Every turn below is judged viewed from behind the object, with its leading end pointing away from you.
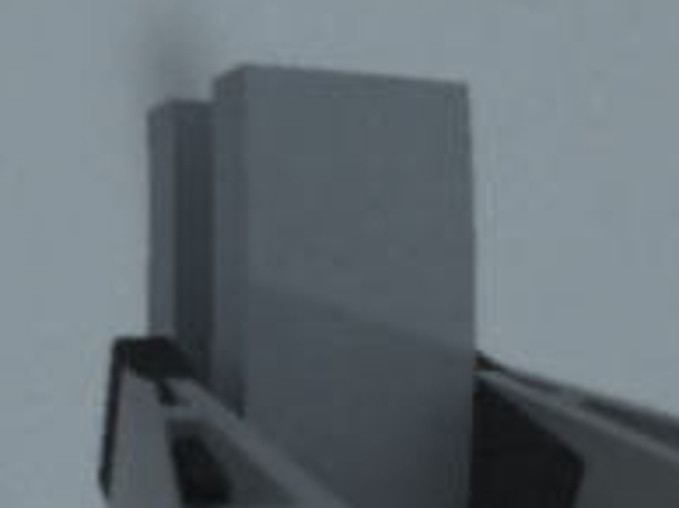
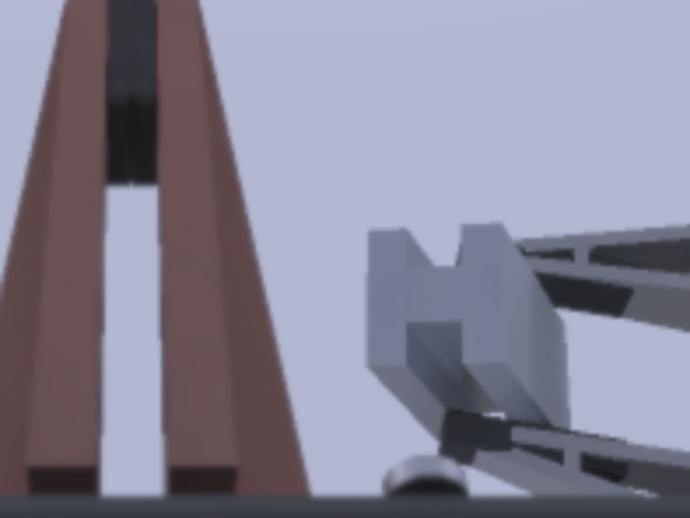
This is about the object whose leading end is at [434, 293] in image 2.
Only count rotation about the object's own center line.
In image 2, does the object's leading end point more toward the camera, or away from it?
toward
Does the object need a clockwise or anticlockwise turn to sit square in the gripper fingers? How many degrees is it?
anticlockwise, 6°
